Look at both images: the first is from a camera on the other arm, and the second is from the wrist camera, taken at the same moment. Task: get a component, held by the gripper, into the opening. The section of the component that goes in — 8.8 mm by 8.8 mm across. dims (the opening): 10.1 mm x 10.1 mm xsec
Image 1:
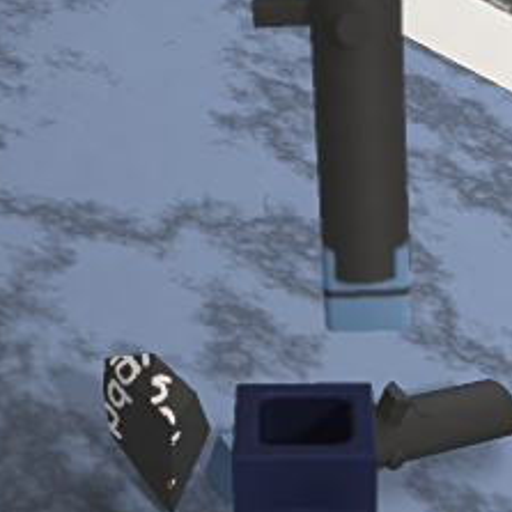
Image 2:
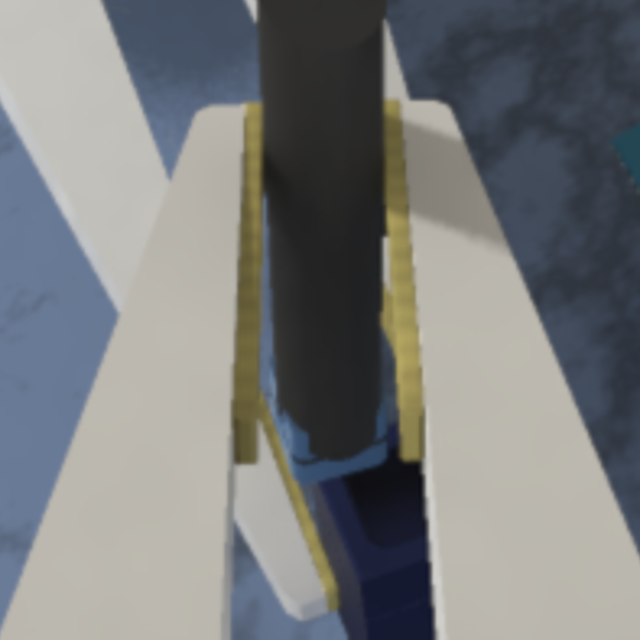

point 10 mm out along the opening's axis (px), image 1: [303, 336]
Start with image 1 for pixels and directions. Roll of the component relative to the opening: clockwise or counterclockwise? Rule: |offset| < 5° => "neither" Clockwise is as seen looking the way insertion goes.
neither
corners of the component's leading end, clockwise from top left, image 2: [271, 408], [359, 383], [387, 461], [297, 487]
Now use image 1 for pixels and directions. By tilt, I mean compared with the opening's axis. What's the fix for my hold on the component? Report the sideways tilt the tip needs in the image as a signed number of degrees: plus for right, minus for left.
-2.7°
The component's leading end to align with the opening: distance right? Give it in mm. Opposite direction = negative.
-7
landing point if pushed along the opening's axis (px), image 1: [366, 415]
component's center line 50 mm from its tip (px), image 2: [322, 87]
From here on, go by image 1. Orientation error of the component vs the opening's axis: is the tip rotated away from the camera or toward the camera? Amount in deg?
toward, 7.0°
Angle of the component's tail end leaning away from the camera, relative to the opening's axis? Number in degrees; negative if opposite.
7.0
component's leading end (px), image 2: [329, 434]
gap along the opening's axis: 12 mm
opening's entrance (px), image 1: [304, 417]
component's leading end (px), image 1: [368, 316]
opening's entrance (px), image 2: [407, 486]
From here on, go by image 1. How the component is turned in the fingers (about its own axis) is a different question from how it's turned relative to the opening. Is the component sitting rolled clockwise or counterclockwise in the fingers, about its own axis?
counterclockwise
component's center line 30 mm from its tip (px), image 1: [356, 30]
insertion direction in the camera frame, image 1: [0.01, 0.87, 0.50]
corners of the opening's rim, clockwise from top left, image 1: [258, 393], [349, 392], [352, 442], [257, 443]
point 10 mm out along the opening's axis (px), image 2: [399, 422]
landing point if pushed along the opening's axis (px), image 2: [341, 513]
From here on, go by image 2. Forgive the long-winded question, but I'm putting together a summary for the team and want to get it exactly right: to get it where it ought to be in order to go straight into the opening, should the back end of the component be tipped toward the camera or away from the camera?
Away
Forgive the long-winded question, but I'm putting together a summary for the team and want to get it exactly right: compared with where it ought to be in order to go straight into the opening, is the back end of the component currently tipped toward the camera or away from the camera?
Toward
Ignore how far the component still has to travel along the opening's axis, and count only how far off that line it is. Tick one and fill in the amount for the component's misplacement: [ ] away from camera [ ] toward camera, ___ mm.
Toward camera, 2 mm
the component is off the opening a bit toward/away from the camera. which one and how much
toward, 2 mm
